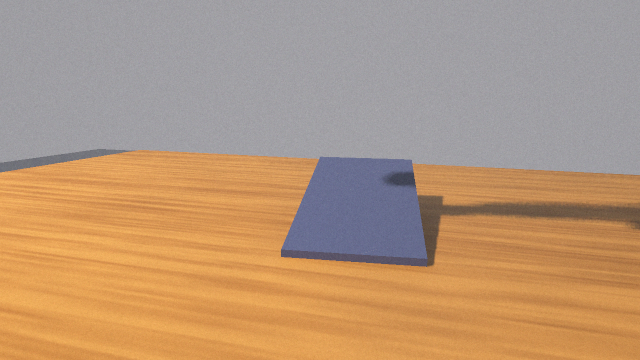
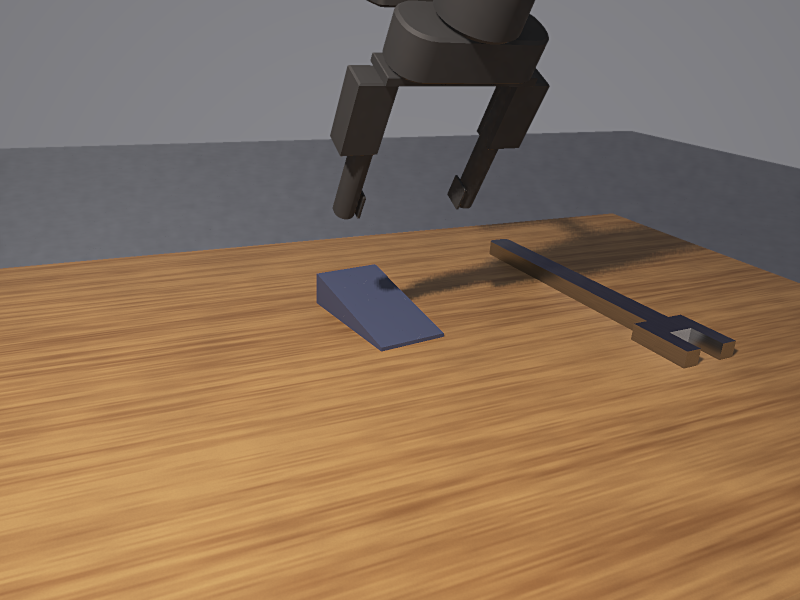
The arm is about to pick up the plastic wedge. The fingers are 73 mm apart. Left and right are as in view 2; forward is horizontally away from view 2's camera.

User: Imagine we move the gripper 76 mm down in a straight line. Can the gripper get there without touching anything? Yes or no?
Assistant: Yes
